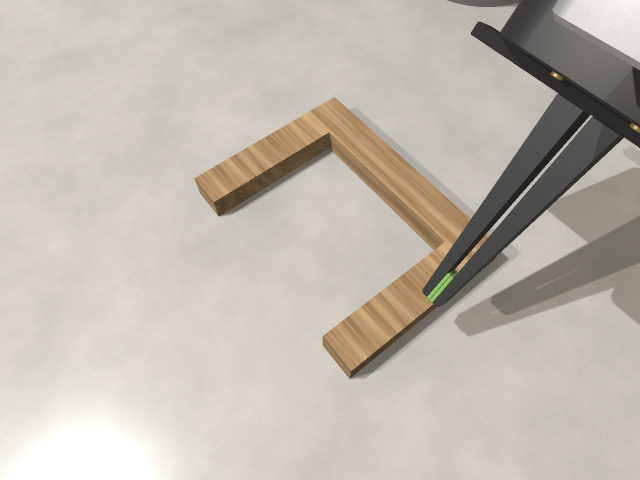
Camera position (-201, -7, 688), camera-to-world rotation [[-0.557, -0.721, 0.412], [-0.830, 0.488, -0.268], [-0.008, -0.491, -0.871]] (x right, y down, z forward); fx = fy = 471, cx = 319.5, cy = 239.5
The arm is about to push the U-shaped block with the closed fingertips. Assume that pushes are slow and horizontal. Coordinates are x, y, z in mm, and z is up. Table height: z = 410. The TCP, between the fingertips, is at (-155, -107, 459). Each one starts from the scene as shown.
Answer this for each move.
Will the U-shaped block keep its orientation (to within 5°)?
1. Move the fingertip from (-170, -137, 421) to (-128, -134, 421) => Yes
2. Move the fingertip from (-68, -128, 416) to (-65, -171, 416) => Yes
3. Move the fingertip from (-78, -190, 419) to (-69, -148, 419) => Yes
